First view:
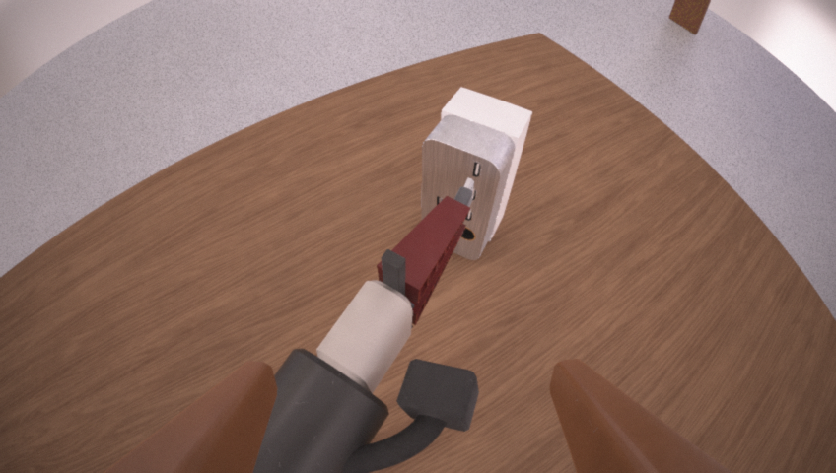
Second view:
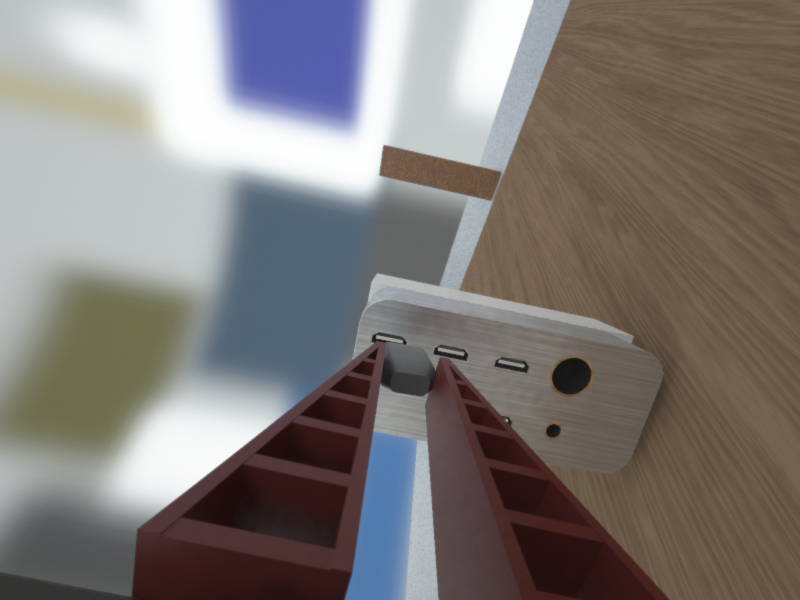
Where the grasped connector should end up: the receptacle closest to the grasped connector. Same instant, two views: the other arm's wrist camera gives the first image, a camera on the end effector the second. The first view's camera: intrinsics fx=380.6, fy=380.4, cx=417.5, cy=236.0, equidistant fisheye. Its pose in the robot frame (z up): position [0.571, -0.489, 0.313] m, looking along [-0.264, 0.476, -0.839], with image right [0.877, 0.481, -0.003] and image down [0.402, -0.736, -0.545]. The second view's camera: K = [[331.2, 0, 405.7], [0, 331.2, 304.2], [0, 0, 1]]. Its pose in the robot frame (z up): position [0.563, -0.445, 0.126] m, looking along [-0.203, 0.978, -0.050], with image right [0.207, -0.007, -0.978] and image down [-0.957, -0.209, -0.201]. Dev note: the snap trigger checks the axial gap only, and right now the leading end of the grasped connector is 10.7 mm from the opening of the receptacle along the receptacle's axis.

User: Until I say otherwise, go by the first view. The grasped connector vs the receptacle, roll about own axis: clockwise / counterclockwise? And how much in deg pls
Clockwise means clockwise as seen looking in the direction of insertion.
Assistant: 0°
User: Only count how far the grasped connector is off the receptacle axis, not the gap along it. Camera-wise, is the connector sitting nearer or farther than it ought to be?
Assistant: farther
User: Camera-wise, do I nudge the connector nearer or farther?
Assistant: nearer
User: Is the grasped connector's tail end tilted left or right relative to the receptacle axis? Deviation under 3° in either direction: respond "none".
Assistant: right
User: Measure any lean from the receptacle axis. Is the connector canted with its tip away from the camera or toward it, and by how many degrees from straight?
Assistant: Tip toward the camera, 3°
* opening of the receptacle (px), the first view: [476, 170]
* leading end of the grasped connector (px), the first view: [470, 184]
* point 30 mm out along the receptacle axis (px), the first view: [458, 199]
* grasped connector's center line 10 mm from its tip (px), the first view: [465, 195]
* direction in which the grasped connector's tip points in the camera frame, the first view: [0.42, -0.80, 0.43]
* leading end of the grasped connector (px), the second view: [400, 349]
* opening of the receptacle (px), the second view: [389, 339]
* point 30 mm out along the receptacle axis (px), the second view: [385, 369]
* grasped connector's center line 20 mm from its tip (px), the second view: [405, 367]
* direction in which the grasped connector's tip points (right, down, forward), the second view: [-0.10, -0.15, 0.98]
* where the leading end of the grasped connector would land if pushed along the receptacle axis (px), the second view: [400, 340]
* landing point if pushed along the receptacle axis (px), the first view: [476, 174]
